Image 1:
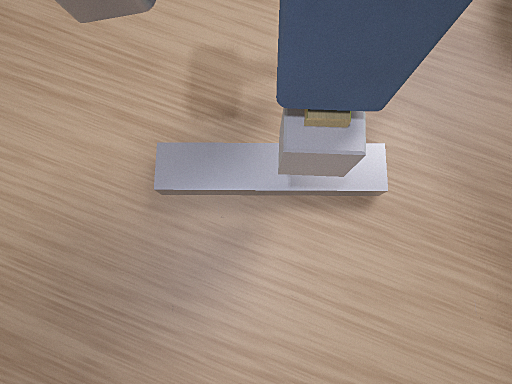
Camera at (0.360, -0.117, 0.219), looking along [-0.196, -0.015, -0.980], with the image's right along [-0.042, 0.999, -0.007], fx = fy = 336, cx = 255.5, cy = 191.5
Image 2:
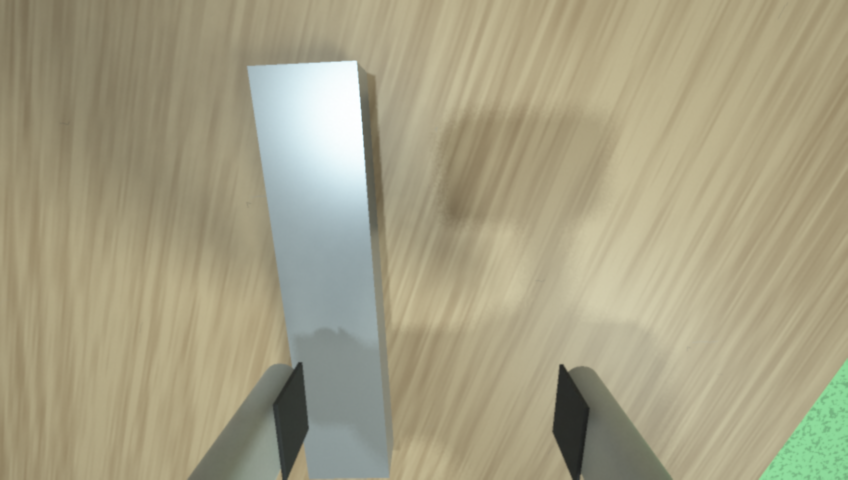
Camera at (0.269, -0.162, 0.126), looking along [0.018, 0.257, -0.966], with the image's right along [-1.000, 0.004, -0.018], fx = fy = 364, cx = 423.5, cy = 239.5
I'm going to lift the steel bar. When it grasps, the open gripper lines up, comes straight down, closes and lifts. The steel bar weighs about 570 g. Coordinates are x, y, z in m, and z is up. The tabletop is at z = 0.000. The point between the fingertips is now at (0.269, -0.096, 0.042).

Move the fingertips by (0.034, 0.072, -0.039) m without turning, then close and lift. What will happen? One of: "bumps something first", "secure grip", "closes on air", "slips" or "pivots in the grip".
closes on air

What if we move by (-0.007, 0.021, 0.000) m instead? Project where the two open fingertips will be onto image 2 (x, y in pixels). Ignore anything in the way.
(337, 458) and (573, 461)

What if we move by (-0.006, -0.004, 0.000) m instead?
(327, 383) and (579, 385)

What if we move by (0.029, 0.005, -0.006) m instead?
(216, 396) and (446, 399)

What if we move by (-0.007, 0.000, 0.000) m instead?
(332, 396) and (582, 398)

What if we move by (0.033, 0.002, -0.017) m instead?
(222, 363) and (432, 365)
